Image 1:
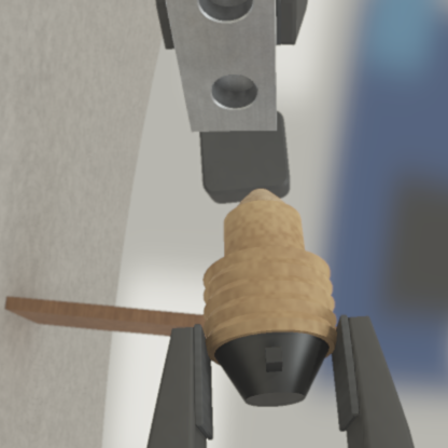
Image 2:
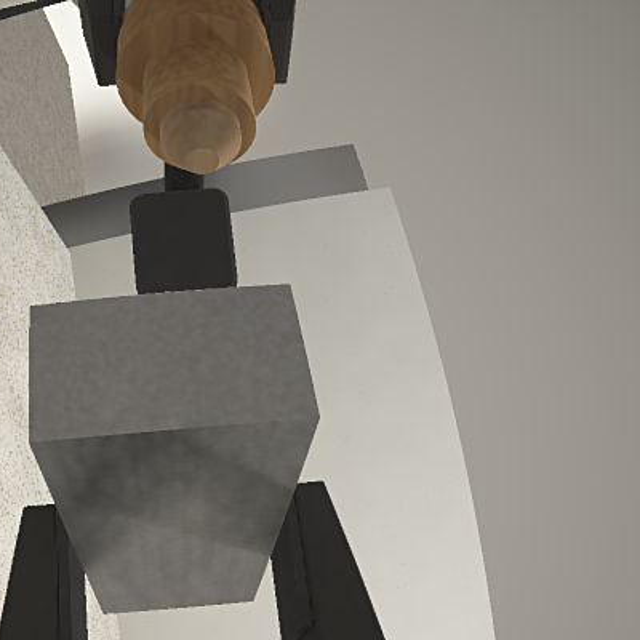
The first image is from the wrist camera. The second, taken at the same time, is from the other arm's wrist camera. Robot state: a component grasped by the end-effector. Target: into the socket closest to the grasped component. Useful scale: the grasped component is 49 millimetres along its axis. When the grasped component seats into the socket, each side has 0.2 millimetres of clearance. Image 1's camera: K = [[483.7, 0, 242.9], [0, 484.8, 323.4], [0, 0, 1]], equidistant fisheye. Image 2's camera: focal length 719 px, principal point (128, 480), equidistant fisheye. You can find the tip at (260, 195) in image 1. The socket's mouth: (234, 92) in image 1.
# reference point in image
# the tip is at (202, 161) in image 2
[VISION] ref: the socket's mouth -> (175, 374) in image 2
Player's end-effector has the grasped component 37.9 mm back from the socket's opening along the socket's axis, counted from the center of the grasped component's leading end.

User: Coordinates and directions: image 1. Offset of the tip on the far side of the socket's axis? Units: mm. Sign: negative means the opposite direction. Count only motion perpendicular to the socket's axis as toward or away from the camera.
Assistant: -0.6

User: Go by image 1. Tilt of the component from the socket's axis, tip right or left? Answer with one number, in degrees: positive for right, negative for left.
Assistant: -5
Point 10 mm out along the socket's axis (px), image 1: (232, 116)
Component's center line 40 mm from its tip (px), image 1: (272, 356)
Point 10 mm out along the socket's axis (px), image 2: (167, 308)
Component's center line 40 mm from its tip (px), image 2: (191, 31)
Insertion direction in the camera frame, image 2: [0.06, 0.91, -0.41]
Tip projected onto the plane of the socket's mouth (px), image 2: (240, 368)
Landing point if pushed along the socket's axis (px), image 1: (262, 92)

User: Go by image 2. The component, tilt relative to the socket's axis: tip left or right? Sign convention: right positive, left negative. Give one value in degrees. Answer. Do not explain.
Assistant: -5
